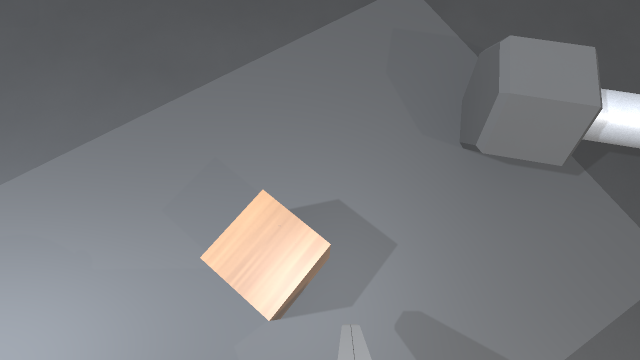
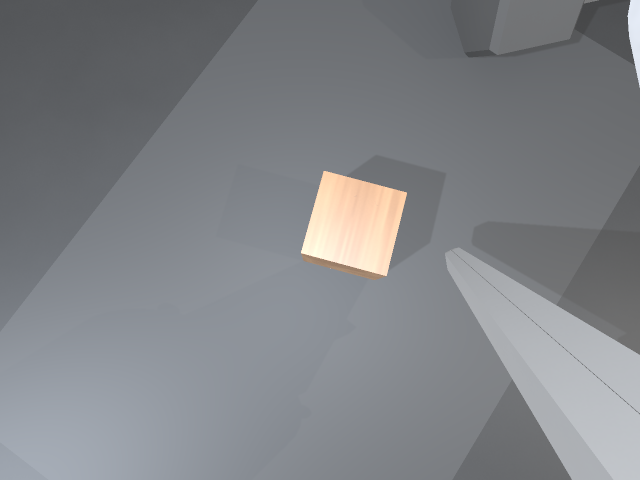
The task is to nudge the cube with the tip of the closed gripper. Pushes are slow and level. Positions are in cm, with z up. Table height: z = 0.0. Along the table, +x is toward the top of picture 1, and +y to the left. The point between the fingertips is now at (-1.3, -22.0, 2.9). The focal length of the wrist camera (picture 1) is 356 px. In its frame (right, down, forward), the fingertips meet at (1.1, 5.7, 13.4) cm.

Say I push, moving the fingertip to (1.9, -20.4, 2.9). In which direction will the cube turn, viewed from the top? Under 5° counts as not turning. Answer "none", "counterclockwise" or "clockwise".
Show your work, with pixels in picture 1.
The push goes from (350, 331) to (307, 243).
In picture 1, it goes mostly up.
The center of mass is at (272, 257). Projected to the push's height, it's at (268, 253).
The push's line passes right of the center of mass.
Pushing up, right of the center of mass, turns it counterclockwise.
Answer: counterclockwise
